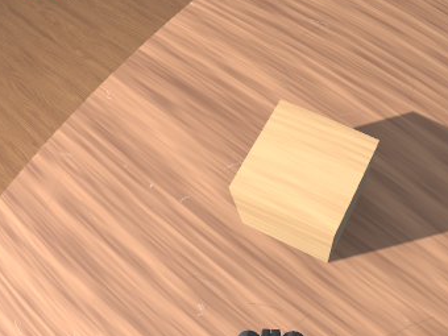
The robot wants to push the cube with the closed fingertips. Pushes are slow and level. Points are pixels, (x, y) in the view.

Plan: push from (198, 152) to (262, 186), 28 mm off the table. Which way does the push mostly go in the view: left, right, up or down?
right

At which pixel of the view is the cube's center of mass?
(305, 184)

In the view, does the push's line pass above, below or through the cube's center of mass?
Below it

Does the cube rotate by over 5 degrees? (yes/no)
yes
